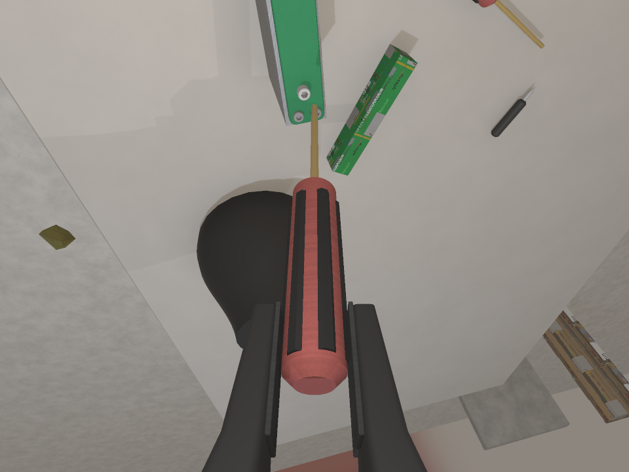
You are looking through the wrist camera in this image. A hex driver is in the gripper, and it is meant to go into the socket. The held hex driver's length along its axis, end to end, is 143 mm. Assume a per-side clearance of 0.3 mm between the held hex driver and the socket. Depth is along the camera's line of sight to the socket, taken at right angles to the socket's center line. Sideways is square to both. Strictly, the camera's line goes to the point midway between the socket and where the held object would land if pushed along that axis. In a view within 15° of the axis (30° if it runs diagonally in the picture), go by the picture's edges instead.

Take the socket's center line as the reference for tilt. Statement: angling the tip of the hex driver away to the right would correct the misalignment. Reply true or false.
false

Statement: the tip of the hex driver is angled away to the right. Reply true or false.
true

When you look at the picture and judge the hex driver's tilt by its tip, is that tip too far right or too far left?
The tip is too far right.

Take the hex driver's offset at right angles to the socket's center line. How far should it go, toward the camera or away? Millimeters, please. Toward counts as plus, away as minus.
-2 mm

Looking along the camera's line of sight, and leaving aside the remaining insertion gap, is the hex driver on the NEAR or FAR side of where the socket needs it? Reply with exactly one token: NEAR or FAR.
NEAR

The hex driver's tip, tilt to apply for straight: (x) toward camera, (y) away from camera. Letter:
x

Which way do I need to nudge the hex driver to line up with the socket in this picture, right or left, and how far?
Left, 2 mm

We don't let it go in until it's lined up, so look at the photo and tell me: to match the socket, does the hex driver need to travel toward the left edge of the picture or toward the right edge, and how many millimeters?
Toward the left edge, 2 mm
